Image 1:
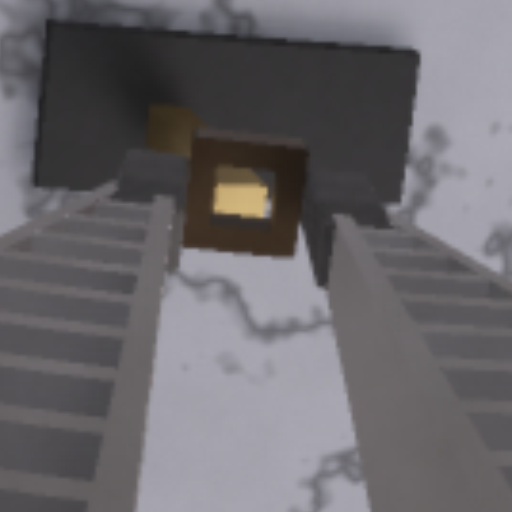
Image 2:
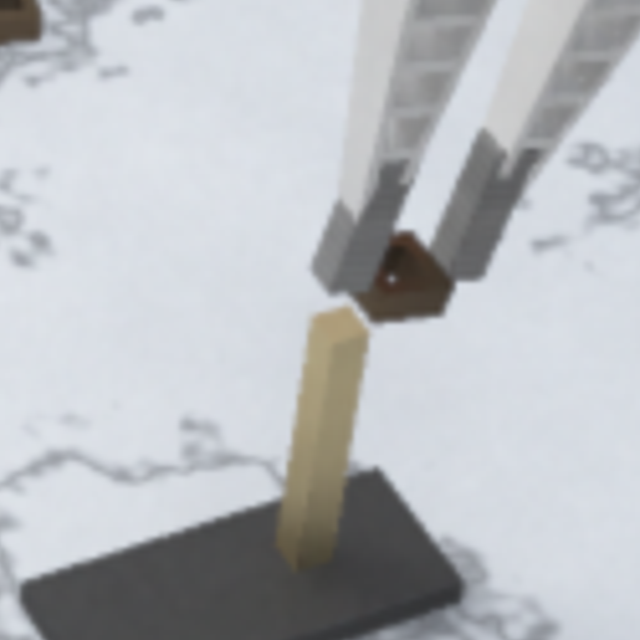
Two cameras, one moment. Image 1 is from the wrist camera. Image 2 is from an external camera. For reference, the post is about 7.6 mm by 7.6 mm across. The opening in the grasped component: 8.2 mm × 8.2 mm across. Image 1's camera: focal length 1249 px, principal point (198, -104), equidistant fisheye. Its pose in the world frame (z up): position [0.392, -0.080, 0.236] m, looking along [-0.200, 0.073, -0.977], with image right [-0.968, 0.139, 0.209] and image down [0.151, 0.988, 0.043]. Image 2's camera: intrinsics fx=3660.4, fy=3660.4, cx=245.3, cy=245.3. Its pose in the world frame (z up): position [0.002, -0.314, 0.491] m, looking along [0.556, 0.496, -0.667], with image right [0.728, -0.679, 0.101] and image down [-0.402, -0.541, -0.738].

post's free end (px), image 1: (239, 210)
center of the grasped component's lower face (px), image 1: (243, 186)
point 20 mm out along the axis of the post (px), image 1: (275, 252)
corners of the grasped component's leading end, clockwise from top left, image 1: (193, 126), (305, 138), (291, 244), (181, 233)
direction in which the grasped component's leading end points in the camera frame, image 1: [0.01, -0.01, 1.00]
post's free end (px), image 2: (340, 324)
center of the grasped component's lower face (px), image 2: (385, 293)
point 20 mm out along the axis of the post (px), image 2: (354, 237)
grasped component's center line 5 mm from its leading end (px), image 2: (395, 270)
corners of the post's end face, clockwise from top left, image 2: (310, 315), (348, 304), (370, 332), (332, 344)
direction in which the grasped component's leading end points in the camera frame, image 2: [-0.30, 0.77, 0.56]
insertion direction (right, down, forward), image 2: [-0.10, 0.74, 0.67]
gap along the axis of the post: 12 mm
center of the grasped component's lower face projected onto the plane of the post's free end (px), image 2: (376, 344)
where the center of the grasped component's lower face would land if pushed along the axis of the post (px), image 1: (223, 164)
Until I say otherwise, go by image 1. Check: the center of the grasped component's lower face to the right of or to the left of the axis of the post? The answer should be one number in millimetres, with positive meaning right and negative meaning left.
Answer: -2
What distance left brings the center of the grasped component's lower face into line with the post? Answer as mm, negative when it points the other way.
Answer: -2
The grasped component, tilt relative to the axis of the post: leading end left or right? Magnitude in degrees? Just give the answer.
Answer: 13° right
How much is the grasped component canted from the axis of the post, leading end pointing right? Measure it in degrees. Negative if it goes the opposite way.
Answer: 13
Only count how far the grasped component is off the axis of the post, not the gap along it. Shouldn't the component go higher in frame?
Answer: No
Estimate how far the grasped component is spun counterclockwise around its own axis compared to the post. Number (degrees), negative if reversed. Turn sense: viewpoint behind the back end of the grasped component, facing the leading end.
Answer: 0
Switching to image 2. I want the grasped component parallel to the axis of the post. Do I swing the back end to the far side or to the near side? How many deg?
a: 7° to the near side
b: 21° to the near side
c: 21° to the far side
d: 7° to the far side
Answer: a
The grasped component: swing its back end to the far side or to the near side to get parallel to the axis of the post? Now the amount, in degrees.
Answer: 7° to the near side
